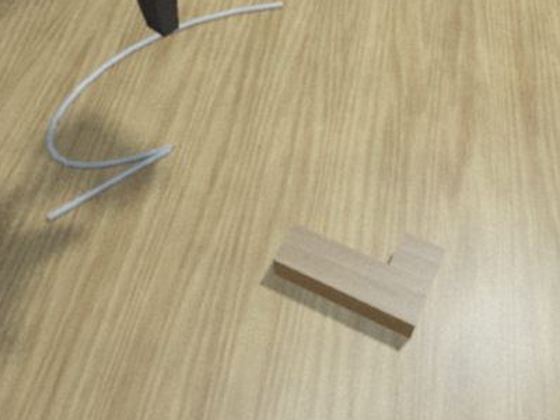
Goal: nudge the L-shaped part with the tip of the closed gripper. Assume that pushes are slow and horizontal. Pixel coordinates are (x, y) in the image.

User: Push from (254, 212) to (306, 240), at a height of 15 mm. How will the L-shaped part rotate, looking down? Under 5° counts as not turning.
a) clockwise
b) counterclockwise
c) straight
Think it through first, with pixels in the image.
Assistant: In the image, it goes mostly right.
The center of mass is at (365, 276). Projected to the push's height, it's at (365, 271).
The push's line passes through the center of mass.
Pushing right, through the center of mass, slides it with almost no turn.
Answer: c
